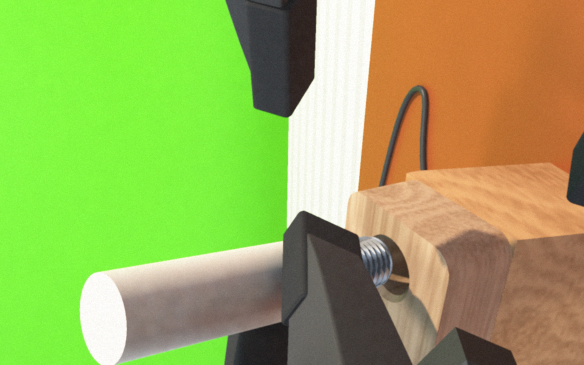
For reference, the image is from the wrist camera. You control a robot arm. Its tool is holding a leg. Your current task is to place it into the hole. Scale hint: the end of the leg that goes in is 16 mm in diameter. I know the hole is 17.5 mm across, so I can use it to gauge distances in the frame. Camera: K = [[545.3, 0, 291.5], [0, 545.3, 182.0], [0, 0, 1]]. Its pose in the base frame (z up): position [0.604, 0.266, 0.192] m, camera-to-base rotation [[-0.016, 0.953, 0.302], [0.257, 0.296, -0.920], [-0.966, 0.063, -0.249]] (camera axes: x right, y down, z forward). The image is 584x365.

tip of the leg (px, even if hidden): x=372, y=261
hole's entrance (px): x=386, y=268
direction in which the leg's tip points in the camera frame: [0.68, -0.02, 0.73]
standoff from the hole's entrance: 3 mm
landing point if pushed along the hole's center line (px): x=380, y=259
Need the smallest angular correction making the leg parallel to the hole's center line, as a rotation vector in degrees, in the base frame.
[17, 13, -4]
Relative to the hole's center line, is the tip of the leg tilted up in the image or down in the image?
down
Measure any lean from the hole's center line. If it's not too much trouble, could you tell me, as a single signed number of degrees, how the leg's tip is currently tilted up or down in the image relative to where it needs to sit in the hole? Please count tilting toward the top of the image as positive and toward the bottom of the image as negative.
-2.0°
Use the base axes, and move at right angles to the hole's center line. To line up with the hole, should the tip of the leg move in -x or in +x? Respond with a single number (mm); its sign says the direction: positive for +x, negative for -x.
2
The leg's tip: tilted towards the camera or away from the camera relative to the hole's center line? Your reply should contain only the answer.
away
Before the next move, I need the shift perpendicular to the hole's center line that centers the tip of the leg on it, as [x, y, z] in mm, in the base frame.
[1.7, 3.2, -0.8]
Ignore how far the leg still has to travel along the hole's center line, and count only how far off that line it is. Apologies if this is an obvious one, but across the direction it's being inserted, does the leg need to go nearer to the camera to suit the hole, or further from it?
nearer
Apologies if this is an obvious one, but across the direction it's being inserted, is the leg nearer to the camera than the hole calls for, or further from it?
further
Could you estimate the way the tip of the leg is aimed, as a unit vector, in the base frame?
[0.20, -0.51, -0.84]
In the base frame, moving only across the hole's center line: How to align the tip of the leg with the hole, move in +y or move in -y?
+y
